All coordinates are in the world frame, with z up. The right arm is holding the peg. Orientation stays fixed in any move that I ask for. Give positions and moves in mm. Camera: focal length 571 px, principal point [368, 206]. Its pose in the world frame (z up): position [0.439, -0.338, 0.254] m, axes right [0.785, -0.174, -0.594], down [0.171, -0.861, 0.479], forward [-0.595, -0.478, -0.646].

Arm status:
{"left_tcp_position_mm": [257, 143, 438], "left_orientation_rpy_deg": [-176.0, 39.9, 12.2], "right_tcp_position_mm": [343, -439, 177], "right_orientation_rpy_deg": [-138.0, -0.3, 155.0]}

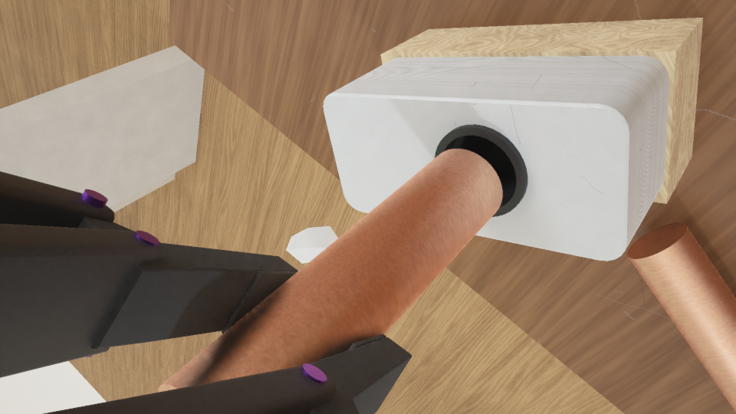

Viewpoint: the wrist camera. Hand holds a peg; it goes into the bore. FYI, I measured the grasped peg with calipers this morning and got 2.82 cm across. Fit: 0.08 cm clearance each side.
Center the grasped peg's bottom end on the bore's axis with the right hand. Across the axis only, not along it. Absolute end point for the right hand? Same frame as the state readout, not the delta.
[343, -439, 177]
